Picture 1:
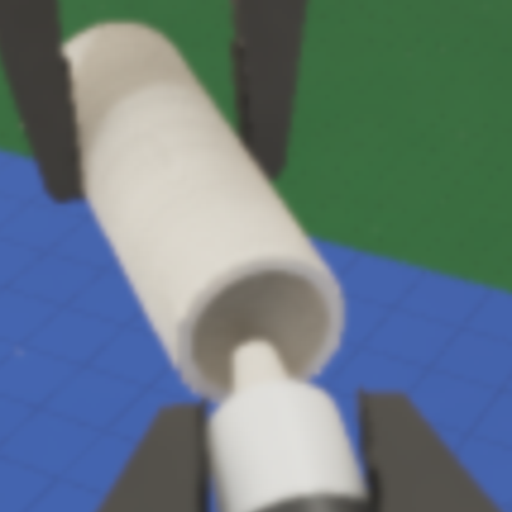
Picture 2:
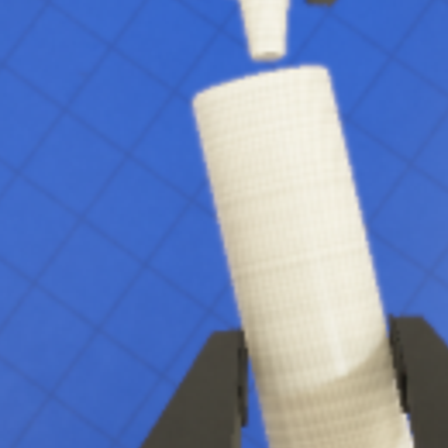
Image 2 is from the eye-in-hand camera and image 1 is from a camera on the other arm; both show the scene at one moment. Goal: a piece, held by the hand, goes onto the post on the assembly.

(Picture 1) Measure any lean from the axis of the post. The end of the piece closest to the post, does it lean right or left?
It leans right.
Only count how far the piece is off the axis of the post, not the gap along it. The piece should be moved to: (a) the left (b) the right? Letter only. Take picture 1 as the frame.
a
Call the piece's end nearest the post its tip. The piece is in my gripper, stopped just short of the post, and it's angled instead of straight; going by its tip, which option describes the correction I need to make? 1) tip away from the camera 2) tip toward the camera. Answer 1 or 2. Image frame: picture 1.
1
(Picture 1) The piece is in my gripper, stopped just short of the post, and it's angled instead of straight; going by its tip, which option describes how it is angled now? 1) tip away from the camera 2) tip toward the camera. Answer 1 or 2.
2
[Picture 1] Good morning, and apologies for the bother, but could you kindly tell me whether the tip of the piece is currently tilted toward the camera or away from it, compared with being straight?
Toward
